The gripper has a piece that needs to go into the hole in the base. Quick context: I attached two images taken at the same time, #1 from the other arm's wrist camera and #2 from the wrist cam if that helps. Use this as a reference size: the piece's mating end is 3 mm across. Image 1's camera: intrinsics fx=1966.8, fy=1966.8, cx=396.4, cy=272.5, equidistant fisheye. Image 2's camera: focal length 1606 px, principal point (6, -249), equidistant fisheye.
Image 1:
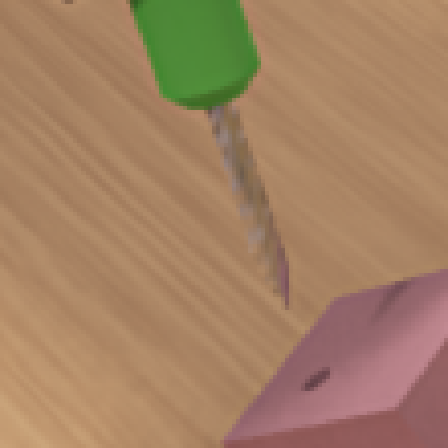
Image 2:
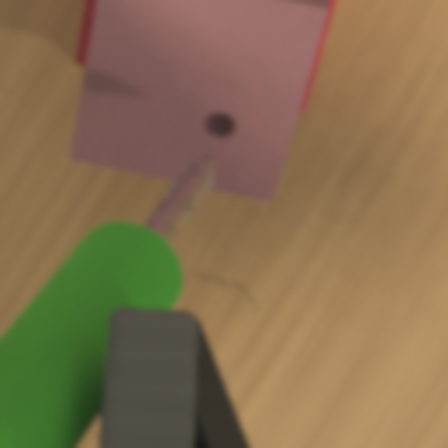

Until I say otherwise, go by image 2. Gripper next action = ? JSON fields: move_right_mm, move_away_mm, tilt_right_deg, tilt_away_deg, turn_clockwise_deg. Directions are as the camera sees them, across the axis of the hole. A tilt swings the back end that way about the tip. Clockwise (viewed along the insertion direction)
{"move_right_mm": 0.1, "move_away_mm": 3.3, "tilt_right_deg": 13, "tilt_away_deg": 14, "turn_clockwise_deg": 0}
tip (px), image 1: (287, 307)
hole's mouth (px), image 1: (317, 379)
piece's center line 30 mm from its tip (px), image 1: (190, 17)
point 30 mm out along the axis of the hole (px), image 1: (131, 147)
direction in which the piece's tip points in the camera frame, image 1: [0.28, 0.90, 0.34]
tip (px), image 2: (213, 156)
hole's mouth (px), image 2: (219, 125)
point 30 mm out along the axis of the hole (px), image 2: (179, 338)
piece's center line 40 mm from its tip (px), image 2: (56, 367)
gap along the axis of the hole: 9 mm
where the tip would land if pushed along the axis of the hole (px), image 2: (223, 101)
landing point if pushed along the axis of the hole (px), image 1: (339, 372)

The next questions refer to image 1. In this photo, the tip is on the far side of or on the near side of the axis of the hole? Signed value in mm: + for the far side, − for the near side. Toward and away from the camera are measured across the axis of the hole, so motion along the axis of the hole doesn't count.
-3

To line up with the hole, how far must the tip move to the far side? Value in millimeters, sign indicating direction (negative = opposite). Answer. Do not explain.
+3
